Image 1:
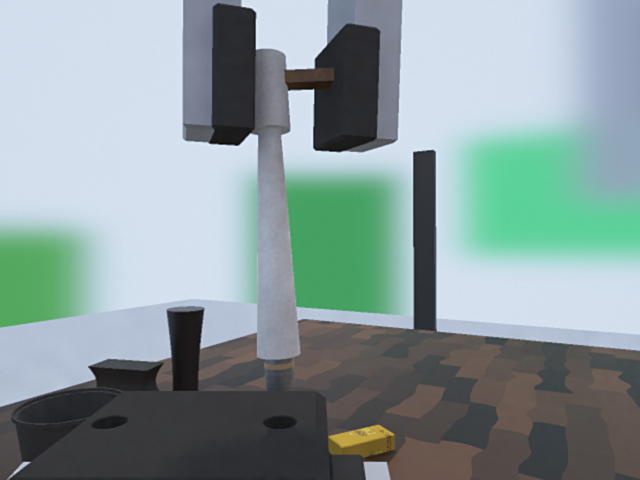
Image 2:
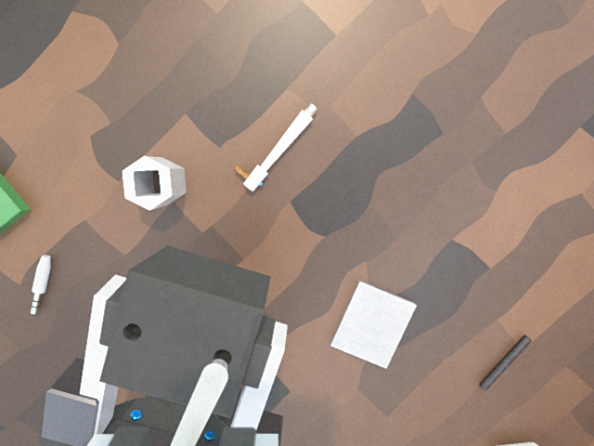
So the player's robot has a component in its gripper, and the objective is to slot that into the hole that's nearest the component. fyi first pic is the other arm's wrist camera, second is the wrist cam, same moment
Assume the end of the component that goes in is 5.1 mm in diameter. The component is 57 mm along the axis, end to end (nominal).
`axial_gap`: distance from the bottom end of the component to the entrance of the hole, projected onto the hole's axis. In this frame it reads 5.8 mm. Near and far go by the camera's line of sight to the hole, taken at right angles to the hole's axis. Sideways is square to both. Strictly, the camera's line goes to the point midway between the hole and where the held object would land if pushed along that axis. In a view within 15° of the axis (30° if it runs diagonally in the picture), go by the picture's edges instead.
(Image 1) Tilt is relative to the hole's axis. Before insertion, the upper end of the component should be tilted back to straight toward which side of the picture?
Right

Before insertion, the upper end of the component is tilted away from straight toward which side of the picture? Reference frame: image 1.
Left

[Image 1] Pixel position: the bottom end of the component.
(280, 387)

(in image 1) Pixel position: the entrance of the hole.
(280, 421)

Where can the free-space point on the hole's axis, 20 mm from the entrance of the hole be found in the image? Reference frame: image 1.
(280, 305)

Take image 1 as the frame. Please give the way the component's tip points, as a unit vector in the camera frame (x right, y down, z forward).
[0.04, 1.00, -0.02]

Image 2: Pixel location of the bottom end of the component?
(219, 366)

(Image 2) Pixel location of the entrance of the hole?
(222, 358)

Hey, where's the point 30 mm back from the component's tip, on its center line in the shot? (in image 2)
(191, 427)

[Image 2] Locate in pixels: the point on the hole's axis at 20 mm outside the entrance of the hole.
(210, 392)

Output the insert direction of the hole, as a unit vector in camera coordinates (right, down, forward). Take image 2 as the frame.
[-0.01, -0.13, 0.99]

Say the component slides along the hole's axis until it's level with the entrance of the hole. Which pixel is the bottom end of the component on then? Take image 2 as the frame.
(222, 358)

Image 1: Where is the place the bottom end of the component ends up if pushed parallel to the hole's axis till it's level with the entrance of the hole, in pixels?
(280, 421)

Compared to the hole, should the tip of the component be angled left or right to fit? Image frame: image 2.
Left.

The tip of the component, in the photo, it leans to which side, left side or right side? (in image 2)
right
